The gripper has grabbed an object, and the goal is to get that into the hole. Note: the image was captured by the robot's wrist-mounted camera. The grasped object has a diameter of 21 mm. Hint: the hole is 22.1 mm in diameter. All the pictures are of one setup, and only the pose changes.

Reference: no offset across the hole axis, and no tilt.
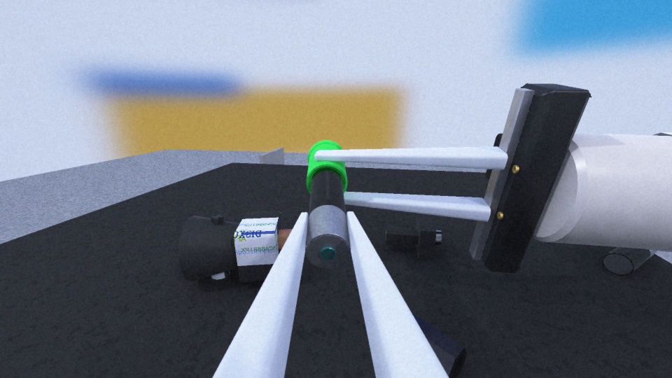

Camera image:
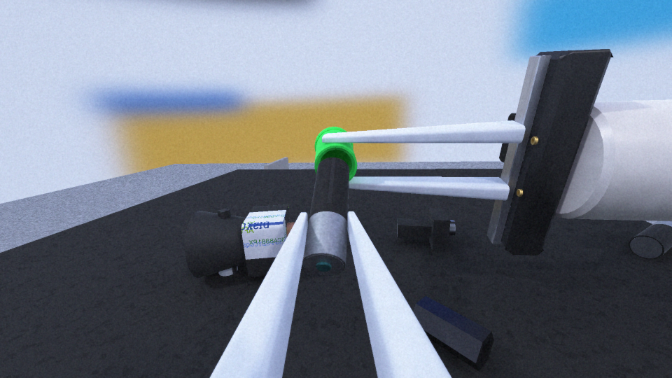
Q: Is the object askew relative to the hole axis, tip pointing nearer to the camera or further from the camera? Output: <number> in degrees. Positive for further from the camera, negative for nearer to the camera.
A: -19
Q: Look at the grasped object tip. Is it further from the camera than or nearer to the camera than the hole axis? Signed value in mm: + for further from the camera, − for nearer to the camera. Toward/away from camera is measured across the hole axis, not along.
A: 1
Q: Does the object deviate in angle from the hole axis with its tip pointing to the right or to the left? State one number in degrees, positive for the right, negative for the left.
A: 7
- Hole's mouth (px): [335, 166]
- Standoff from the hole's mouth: 4 mm

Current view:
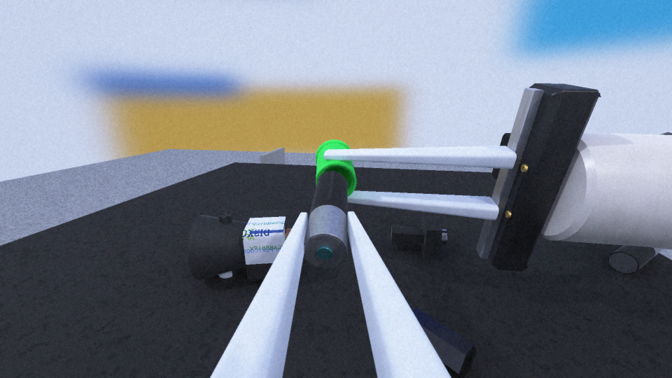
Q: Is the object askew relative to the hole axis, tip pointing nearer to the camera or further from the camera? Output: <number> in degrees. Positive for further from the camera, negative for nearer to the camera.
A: 0
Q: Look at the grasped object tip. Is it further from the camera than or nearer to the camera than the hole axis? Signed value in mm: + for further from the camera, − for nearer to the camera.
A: 0
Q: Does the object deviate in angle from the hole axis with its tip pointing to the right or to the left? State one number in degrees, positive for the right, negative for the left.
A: 4
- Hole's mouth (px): [336, 182]
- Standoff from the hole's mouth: 3 mm
